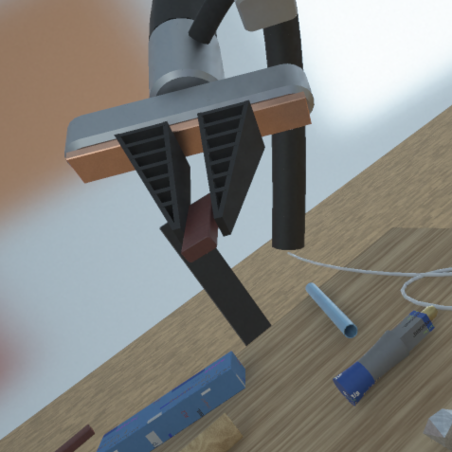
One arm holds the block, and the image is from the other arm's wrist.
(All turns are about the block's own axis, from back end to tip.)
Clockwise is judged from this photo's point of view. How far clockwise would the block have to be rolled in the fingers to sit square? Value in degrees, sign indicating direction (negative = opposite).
+18
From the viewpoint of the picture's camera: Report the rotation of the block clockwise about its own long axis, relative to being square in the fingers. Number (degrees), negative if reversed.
-18
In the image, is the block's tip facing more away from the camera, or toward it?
Toward
